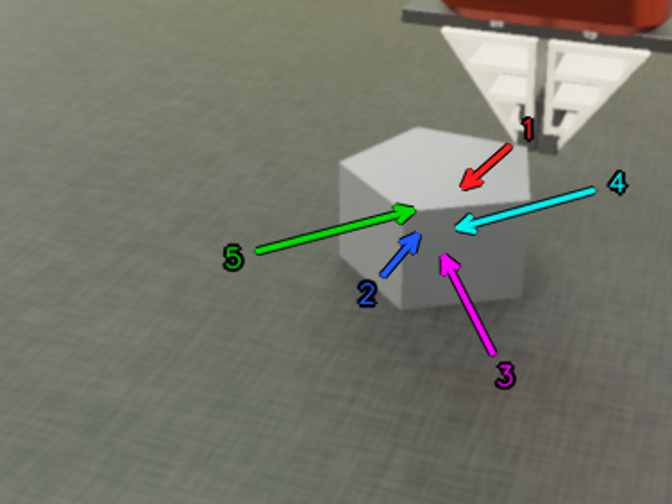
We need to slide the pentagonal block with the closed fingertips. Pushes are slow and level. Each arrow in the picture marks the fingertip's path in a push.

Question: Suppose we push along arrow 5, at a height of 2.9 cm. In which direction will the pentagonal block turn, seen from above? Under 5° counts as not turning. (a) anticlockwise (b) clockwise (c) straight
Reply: a
